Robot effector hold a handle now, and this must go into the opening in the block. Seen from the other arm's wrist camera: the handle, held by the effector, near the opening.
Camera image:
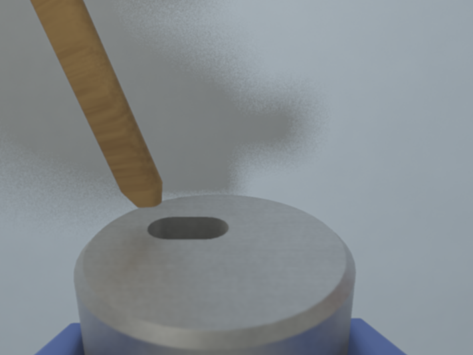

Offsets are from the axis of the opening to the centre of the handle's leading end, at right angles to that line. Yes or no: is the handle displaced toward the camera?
No

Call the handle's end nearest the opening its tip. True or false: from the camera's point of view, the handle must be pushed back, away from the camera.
False

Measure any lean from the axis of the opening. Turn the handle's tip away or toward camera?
away

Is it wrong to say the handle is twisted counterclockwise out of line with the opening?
Yes

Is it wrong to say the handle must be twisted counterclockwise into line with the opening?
No

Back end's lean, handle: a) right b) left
b

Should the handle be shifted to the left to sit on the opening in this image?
No

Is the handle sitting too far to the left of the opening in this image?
Yes

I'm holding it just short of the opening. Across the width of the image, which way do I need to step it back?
To the right.
